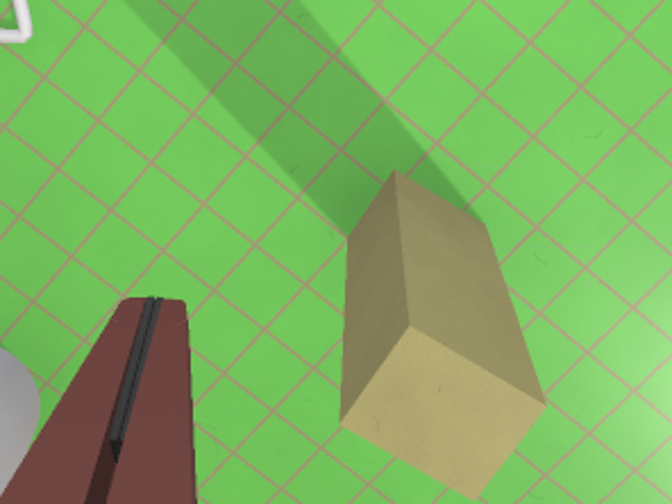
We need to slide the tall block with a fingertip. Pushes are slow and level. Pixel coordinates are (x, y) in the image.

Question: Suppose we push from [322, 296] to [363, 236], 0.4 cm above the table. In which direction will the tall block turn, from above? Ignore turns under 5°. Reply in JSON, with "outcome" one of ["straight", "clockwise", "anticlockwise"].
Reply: {"outcome": "clockwise"}

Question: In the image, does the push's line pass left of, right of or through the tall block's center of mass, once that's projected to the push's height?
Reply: Left of it

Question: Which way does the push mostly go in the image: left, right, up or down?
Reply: up
